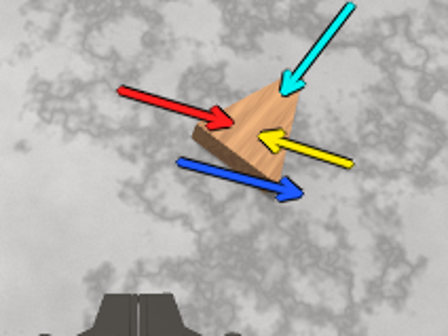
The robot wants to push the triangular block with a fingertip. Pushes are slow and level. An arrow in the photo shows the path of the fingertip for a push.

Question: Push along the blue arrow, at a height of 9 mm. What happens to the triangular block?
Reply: It slides, and turns counterclockwise by about 20° (seen from above).

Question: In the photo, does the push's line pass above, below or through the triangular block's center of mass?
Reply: Below it

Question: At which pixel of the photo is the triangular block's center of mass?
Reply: (254, 131)
